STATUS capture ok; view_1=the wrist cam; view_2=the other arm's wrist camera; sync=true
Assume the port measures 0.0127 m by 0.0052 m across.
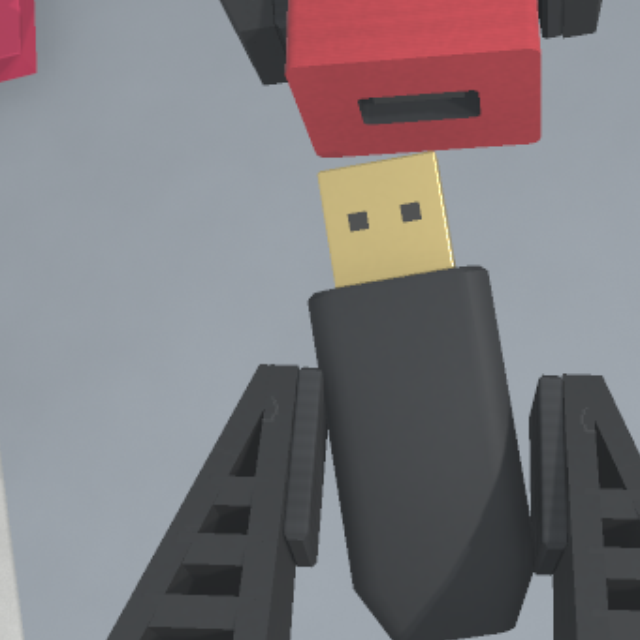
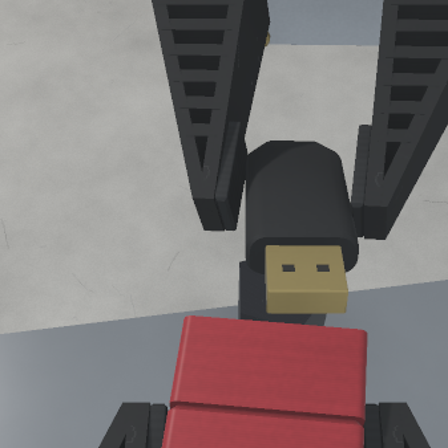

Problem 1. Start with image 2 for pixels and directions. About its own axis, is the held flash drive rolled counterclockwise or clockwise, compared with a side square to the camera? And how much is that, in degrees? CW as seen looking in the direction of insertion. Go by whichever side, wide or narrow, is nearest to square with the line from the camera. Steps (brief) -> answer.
Across its leading end, its midline runs from (267, 302) to (347, 303)
Square to the camera, that would run from (267, 307) to (347, 298)
So it's rolled about 8° counterclockwise
Answer: Counterclockwise, 8°

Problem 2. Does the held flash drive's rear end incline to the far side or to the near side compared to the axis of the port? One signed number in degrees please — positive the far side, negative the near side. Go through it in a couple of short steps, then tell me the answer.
Leading end at (307, 302)
30 mm back along its center line: (296, 198)
If it were straight, that would be at (319, 153)
The difference has a component of 39.0 px to the far side
At about 3.99 px/mm, that's 39.0 / 3.99 = 9.8 mm
Its rear end leans asin(9.8 / 30) = 19° that way, so its leading end points to the near side
Answer: 19

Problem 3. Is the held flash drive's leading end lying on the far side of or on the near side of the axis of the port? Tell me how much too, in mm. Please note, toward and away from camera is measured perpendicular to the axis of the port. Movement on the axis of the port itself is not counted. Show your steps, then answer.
Image 2: leading end at (307, 302), port at (274, 353)
Image 1: leading end at (378, 164), port at (420, 108)
Let g be the gap along the axis, d the offset away from image 2's camera, and s the offset to the right in image 2
s ≈ 4.1 mm
In image 2 it looks 8.1 mm out along the axis: 0.88 g - 0.48 d + 0.01 s = 8.1
In image 1 it looks 5.5 mm out along the axis: 0.84 g + 0.54 d + 0.06 s = 5.5
Solving: g = 7.8 mm, d = -2.4 mm
Answer: Near side, 2.4 mm

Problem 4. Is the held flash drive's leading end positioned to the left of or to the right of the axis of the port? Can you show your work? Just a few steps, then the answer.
Leading end at (307, 302), port at (274, 353)
Gap along the axis ≈ 7.8 mm
Pushed straight in, it lands at (303, 348)
Its miss has a component of 28.4 px right
Scale that way ≈ 6.88 px/mm
Offset = 28.4 / 6.88 = 4.1 mm
Answer: Right

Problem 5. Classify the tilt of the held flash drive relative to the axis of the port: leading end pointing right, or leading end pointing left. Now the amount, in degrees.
Right, 6°

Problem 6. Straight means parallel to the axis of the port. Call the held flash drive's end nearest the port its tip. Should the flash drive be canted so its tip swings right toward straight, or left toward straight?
Left

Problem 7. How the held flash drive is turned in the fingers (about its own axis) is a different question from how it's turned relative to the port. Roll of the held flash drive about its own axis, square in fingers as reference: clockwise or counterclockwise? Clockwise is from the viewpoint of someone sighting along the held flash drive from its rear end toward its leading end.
Counterclockwise
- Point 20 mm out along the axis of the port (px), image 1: (423, 281)
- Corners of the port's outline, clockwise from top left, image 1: (356, 99), (478, 89), (481, 116), (364, 125)
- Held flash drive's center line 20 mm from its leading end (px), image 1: (410, 359)
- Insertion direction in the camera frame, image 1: [-0.02, -0.93, 0.38]
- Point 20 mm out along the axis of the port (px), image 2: (285, 244)
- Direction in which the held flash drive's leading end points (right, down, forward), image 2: [0.02, 0.68, -0.74]
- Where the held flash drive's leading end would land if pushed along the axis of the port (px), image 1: (377, 98)

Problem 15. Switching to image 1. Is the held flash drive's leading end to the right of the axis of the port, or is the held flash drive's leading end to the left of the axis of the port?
Left

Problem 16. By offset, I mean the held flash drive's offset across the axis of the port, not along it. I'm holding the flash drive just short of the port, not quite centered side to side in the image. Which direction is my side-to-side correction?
Rightward.
